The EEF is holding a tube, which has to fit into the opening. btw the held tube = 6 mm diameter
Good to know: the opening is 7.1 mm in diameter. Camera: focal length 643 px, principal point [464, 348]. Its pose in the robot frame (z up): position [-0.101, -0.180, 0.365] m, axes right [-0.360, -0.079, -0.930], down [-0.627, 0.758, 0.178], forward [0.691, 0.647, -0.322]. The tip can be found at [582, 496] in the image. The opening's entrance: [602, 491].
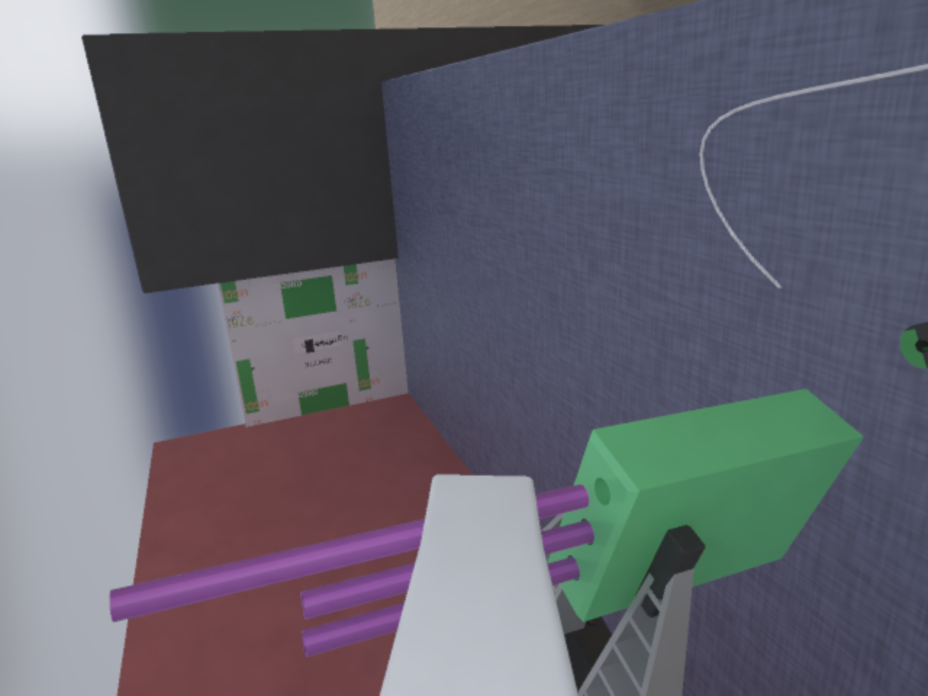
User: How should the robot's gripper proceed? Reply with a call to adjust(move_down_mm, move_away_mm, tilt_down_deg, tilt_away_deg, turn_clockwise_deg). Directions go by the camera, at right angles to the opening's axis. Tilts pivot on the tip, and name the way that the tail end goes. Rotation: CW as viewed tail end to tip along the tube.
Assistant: adjust(0.0, 0.0, 0, 0, 0)
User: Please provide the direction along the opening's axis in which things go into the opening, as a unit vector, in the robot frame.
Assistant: [0.00, 0.08, -1.00]
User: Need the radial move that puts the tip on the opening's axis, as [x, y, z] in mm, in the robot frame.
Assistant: [0.0, 0.0, 0.0]
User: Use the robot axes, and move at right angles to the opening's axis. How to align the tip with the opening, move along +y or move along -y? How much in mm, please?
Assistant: 0 mm
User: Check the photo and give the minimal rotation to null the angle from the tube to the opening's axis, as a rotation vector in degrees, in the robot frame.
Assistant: [0, 0, 0]
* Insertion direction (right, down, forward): [0.92, -0.11, 0.37]
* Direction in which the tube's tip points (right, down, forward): [0.92, -0.11, 0.37]
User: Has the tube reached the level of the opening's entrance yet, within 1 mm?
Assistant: No
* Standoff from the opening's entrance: 6 mm
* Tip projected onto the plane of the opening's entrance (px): [602, 491]
